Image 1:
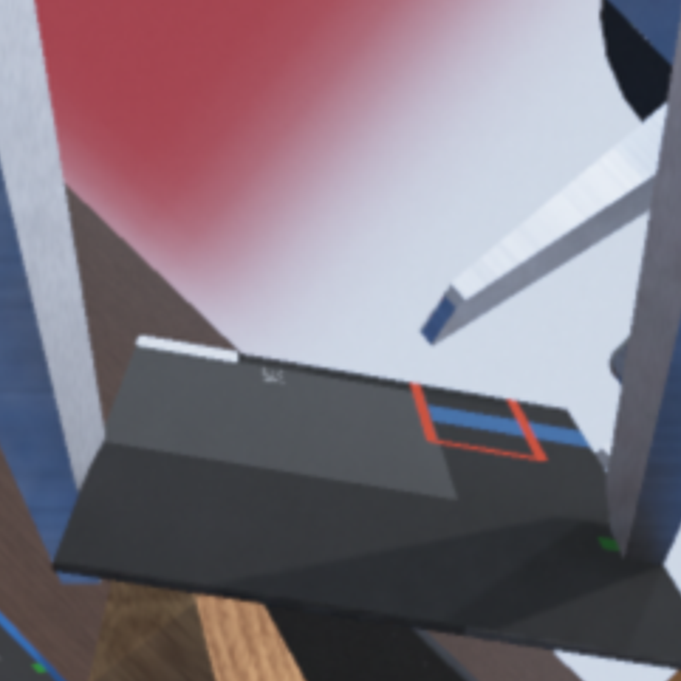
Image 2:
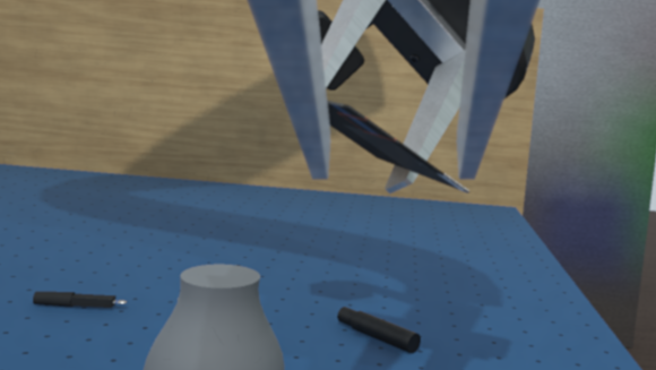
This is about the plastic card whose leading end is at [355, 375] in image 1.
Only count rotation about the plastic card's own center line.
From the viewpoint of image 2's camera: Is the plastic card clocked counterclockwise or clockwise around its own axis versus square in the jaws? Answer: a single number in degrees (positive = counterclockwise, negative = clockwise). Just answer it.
10.4
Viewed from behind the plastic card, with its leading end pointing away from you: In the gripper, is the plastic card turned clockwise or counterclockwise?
clockwise
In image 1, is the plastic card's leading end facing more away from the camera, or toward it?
away
